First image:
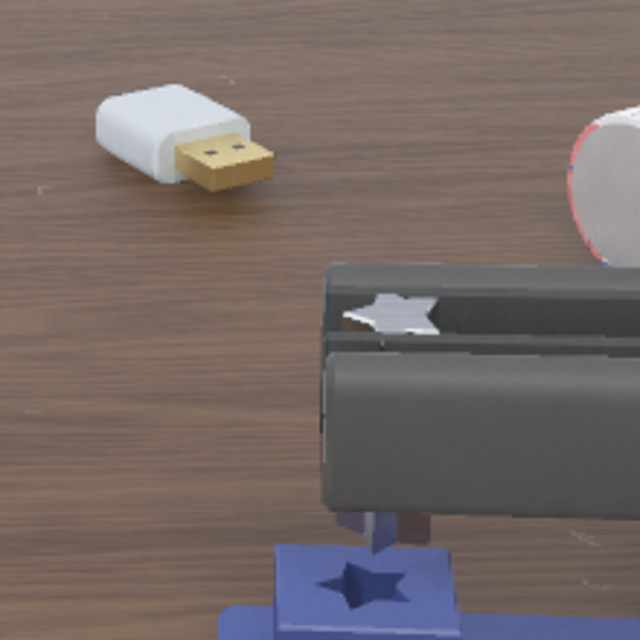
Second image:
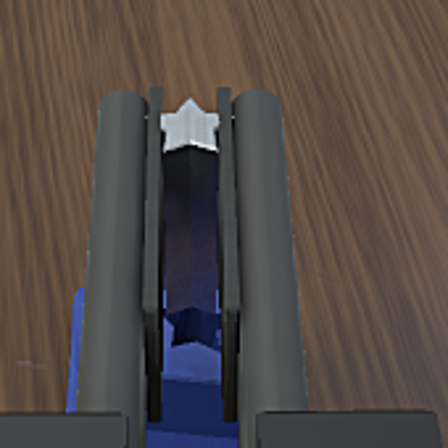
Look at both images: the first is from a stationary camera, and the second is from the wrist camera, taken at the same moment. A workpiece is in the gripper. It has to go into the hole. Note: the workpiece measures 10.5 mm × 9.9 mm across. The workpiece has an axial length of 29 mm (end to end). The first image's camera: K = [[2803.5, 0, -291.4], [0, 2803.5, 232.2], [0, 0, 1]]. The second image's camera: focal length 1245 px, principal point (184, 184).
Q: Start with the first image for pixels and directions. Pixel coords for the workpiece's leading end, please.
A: (386, 527)
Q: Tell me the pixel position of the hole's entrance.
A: (365, 586)
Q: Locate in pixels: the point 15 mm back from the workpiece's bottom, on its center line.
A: (391, 419)
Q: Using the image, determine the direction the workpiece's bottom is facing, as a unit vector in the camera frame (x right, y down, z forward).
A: [0.10, 0.83, 0.55]
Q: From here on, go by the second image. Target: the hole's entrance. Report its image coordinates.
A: (195, 323)
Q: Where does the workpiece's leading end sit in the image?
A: (191, 290)
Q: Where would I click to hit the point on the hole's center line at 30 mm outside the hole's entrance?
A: (243, 168)
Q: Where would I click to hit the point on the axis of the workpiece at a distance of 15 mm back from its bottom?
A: (190, 209)
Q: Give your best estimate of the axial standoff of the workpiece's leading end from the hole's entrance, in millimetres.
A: 9
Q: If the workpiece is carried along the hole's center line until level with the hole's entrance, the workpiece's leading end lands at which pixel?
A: (178, 332)
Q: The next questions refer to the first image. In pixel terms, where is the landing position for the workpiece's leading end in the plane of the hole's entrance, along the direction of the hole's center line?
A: (383, 597)
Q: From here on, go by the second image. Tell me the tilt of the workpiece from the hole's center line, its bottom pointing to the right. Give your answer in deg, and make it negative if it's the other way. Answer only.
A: 11
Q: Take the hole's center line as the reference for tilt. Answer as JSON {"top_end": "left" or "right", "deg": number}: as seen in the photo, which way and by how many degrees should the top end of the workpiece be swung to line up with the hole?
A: {"top_end": "right", "deg": 11}
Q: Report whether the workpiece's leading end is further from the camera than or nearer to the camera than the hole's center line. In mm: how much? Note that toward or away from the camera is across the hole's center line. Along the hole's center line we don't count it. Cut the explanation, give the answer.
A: 2 mm nearer
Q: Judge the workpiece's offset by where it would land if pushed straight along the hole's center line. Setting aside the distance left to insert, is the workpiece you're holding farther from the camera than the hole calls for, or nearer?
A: Nearer
